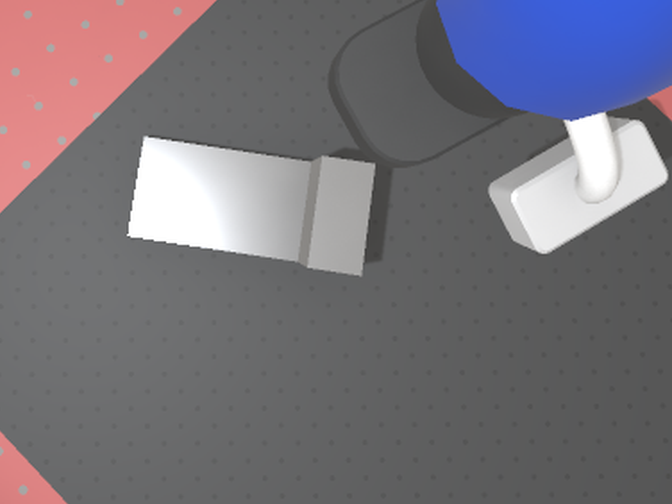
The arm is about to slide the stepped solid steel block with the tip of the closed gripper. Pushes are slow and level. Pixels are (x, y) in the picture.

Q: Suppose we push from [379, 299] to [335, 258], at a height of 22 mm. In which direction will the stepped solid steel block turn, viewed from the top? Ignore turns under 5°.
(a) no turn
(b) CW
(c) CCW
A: a
